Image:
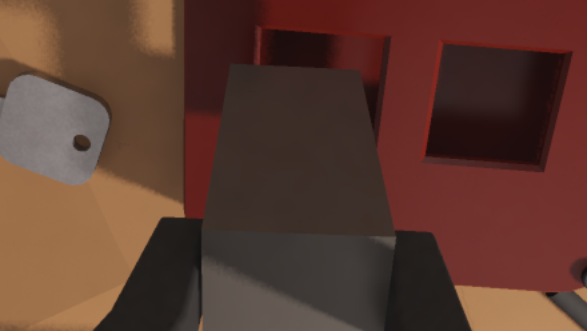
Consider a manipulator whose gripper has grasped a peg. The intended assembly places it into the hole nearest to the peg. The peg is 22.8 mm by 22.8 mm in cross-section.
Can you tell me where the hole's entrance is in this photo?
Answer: (318, 94)
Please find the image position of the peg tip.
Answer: (292, 126)
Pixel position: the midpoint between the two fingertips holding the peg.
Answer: (295, 258)
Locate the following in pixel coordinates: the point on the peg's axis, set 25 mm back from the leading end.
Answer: (293, 188)
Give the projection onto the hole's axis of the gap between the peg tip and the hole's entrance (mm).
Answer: 10
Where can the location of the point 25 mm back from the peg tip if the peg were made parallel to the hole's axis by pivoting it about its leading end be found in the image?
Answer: (287, 188)
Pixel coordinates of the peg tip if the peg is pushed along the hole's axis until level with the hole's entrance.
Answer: (294, 106)
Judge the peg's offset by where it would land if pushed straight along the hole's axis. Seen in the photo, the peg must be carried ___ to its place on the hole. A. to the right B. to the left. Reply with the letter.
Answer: A
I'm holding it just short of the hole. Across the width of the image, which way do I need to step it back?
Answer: To the right.
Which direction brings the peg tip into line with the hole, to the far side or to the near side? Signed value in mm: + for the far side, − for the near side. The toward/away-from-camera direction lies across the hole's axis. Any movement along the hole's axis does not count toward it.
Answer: -3
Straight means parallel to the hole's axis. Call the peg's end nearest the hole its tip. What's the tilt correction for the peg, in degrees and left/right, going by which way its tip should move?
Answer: 2.2° right
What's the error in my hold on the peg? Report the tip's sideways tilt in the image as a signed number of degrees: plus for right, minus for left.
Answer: -2.2°
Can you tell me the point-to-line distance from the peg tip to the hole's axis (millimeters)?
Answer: 5
